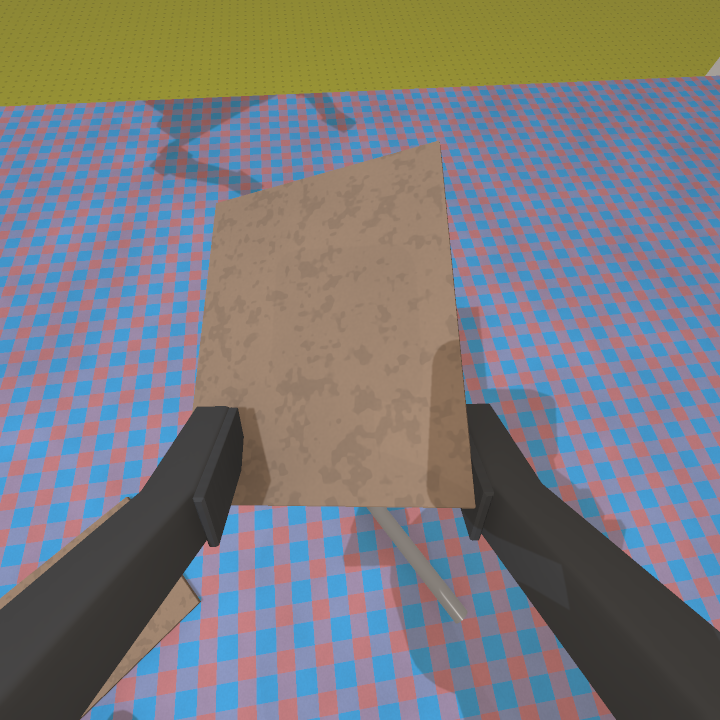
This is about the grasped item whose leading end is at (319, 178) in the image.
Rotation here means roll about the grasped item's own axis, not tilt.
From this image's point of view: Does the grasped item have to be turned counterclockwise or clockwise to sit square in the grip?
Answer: Clockwise
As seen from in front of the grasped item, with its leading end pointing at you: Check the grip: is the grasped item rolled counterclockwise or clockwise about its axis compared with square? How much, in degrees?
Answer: 21° clockwise
